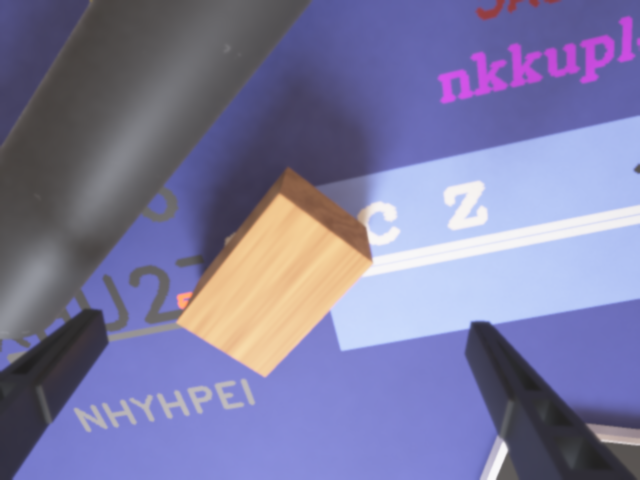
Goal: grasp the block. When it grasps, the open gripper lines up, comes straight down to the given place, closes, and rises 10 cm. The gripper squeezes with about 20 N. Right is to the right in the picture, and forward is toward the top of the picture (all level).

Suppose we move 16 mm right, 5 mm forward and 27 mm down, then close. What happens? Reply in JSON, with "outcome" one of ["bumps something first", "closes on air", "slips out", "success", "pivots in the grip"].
{"outcome": "success"}
